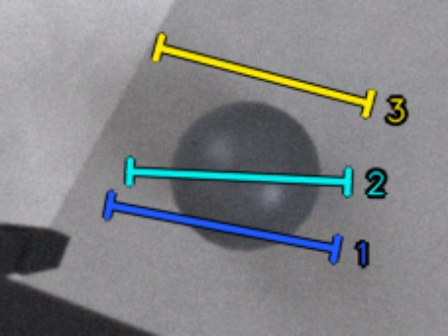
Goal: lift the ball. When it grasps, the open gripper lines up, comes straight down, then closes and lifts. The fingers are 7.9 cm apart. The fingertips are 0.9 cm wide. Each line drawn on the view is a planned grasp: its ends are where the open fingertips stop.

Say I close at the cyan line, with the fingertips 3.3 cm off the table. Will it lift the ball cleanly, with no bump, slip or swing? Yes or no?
Yes
